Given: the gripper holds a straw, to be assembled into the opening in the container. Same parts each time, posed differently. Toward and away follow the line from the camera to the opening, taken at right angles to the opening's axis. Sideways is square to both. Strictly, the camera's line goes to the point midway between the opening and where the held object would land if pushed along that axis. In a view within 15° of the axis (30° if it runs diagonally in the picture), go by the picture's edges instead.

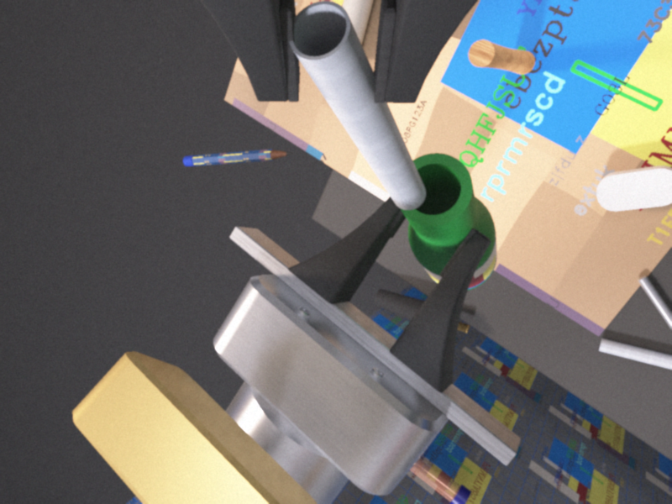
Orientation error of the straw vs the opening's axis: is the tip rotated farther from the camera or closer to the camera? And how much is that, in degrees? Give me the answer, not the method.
0.0°
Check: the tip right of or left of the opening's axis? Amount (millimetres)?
7.1 mm left
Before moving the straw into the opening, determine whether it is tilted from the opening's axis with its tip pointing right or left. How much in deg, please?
0.0°
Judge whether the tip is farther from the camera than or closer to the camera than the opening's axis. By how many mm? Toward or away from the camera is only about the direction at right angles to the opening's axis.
2.0 mm closer

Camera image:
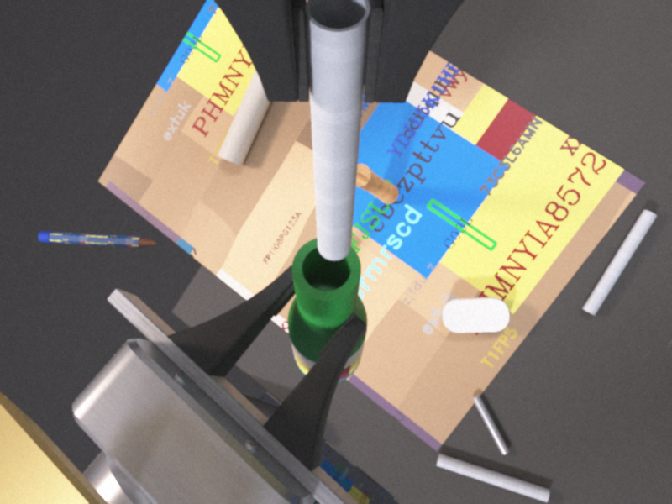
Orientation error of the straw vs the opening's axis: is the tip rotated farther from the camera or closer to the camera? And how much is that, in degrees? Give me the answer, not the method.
0.0°
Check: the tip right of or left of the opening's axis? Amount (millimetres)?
2.5 mm right
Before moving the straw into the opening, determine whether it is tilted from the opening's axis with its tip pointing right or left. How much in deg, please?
0.0°
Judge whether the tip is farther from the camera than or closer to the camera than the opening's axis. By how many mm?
4.6 mm closer

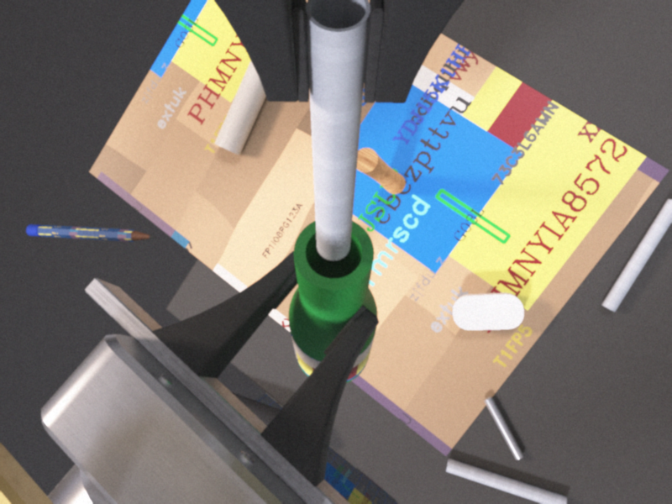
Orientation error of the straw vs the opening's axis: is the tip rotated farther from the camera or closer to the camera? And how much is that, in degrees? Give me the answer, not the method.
0.0°
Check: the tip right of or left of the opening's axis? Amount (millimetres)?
0.1 mm left
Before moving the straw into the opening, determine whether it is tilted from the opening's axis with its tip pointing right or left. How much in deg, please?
0.2° left
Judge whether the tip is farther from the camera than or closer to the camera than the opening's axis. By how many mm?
0.9 mm farther

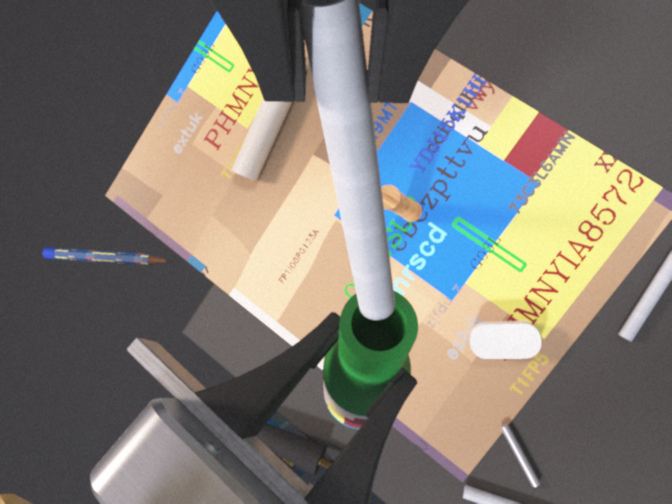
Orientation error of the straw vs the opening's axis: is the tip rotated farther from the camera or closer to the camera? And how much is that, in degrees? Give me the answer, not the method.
13.6° closer
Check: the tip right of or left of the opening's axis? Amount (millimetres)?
1.8 mm left
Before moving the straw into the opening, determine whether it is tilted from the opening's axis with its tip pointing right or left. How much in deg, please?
13.0° right
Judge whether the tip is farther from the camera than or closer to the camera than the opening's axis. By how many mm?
0.6 mm closer

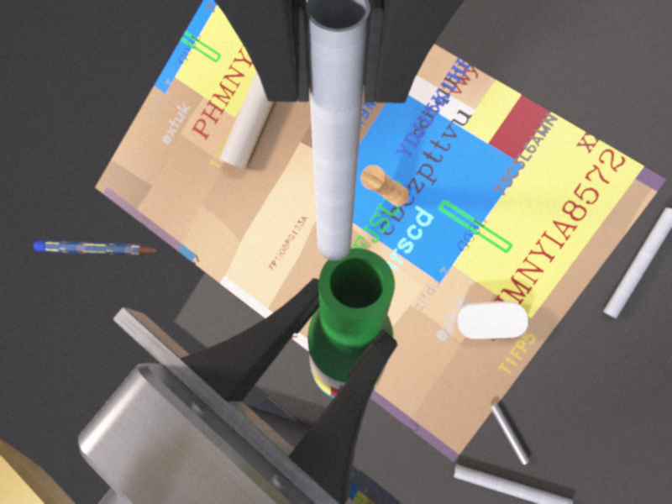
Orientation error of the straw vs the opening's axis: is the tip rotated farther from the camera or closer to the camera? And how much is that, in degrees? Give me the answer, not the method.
0.0°
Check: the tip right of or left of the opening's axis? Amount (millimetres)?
7.4 mm left
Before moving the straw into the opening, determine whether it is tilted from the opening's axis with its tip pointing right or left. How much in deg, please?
0.0°
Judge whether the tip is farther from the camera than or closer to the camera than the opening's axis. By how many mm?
5.7 mm farther

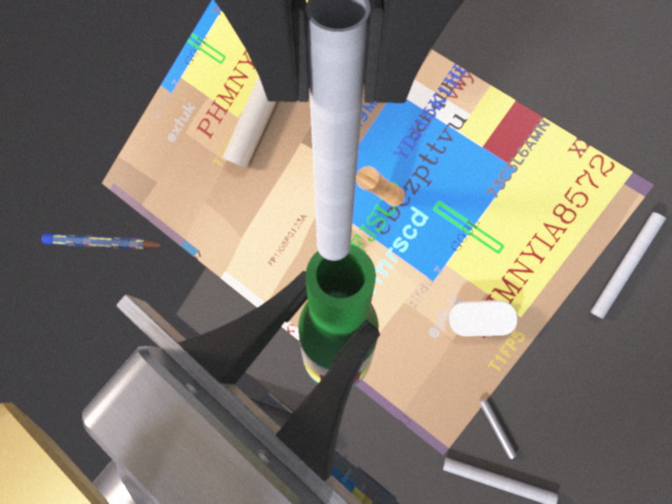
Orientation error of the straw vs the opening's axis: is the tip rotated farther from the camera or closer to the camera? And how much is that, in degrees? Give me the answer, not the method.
0.1° farther
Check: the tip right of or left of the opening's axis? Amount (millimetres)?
2.4 mm left
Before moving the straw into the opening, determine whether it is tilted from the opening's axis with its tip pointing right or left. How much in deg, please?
0.1° left
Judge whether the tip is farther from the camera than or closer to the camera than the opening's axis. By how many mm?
1.4 mm closer

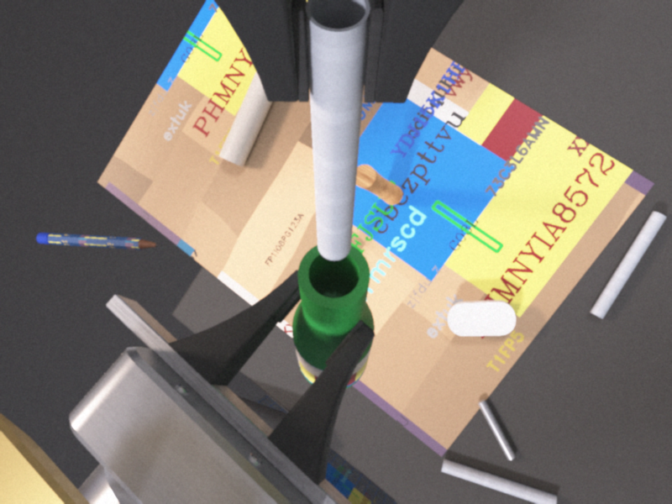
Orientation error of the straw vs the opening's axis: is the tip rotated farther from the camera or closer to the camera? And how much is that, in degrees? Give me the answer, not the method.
0.0°
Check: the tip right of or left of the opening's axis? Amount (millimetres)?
0.0 mm
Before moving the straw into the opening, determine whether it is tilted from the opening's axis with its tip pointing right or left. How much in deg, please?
0.0°
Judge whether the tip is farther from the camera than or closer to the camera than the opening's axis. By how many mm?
0.0 mm

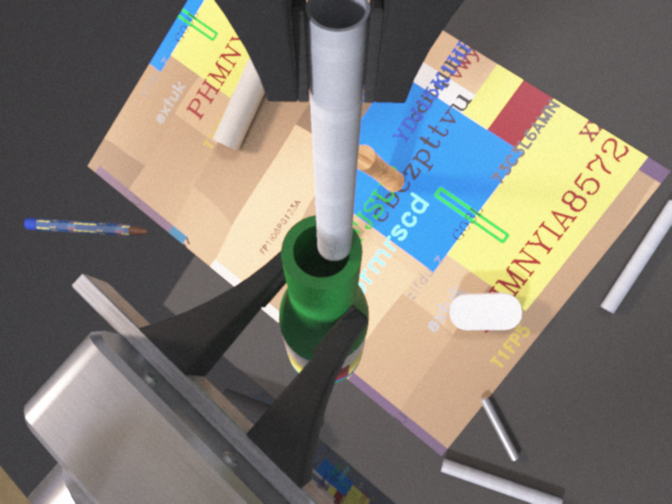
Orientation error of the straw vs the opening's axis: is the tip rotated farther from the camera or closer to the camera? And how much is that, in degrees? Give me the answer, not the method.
0.3° closer
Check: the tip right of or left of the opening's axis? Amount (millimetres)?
3.7 mm right
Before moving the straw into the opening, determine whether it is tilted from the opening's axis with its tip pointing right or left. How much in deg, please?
0.0°
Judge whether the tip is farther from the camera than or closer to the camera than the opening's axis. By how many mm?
1.6 mm farther
